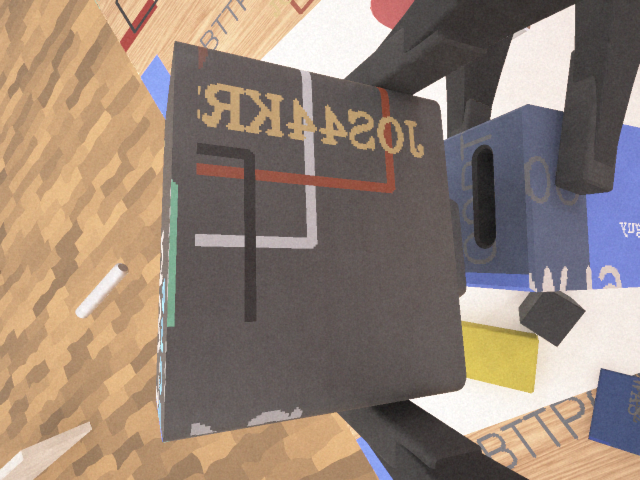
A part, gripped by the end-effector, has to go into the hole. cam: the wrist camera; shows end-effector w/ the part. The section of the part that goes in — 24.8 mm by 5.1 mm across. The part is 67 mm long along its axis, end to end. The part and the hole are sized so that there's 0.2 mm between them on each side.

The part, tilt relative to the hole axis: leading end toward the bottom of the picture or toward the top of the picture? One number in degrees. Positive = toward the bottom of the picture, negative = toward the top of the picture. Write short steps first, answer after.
Leading end at (455, 247)
50 mm back along its center line: (257, 242)
If it were straight, that would be at (255, 245)
The difference has a component of 3.9 px toward the top of the picture
At about 5.12 px/mm, that's 3.9 / 5.12 = 0.8 mm
Its tail end leans asin(0.8 / 50) = 1° that way, so its leading end points toward the bottom of the picture
So: 1

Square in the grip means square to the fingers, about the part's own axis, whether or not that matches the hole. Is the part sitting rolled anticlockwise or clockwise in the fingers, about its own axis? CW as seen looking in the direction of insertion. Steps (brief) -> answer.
Across its leading end, its midline runs from (450, 202) to (459, 295)
Square in the fingers, that would run from (456, 200) to (454, 294)
So it's rolled about 9° anticlockwise
So: anticlockwise

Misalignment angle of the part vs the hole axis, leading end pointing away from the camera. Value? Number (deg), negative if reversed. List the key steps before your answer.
Leading end at (455, 247)
50 mm back along its center line: (257, 242)
If it were straight, that would be at (255, 245)
The difference has a component of 2.1 px nearer to the camera
At about 1.25 px/mm, that's 2.1 / 1.25 = 1.7 mm
Its tail end leans asin(1.7 / 50) = 2° that way, so its leading end points further from the camera
So: 2

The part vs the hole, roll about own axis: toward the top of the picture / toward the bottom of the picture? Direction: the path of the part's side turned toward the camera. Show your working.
Across its leading end, its midline runs from (450, 202) to (459, 295)
Matched to the hole, that would run from (454, 201) to (456, 294)
So it's rolled about 6° toward the top of the picture
So: up

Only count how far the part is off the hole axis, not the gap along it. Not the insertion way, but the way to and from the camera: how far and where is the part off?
1.2 mm too close to the camera

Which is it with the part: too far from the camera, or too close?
Too close to the camera, 1.2 mm.

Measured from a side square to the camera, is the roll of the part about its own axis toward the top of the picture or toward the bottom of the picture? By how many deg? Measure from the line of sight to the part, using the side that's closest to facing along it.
9° up
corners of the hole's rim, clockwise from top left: (473, 152), (490, 146), (493, 244), (477, 244)
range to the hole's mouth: 10.7 cm
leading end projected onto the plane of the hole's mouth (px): (483, 247)
